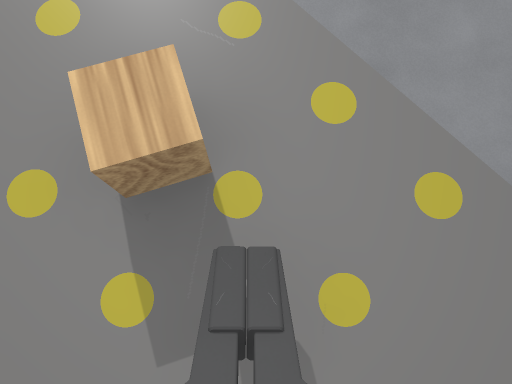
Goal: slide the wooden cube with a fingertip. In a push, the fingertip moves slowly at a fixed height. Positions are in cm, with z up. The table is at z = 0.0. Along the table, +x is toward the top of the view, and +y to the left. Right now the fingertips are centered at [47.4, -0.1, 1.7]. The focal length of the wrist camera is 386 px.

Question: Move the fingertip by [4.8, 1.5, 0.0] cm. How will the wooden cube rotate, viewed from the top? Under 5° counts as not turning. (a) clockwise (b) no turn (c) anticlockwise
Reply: c

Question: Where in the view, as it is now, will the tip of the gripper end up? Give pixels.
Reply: [206, 126]

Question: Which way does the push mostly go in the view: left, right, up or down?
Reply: up

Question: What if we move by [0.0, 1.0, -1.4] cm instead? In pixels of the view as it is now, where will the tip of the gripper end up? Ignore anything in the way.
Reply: [217, 263]
